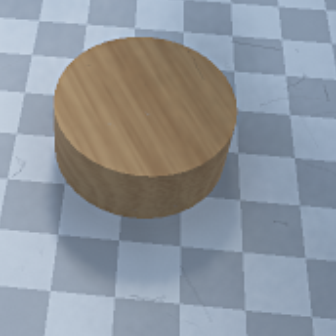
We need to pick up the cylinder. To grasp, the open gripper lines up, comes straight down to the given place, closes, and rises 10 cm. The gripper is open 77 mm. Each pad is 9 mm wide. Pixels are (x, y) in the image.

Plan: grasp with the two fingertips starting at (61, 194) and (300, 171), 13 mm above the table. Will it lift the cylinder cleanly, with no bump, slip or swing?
No.
